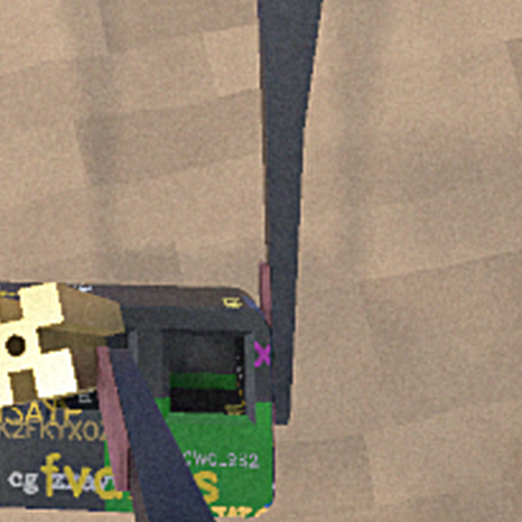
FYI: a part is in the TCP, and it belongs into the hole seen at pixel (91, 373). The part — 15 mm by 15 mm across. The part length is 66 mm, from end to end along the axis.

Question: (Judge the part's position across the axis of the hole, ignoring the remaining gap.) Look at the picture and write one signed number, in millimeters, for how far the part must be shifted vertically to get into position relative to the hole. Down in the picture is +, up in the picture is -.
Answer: +9.7 mm
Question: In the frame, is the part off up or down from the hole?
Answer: up
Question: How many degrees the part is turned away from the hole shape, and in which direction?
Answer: 14° counterclockwise
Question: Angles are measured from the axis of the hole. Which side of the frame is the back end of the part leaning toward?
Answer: Left
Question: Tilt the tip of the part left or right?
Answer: Left
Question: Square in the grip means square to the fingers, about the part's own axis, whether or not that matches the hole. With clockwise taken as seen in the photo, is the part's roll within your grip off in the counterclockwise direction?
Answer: Yes
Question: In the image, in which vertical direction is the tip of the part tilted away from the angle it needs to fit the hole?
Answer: Down
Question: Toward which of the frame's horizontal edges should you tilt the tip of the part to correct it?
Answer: Toward the top edge
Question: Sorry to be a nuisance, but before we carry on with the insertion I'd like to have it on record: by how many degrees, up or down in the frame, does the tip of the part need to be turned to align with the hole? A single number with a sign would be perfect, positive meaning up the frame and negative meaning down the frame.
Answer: +14°
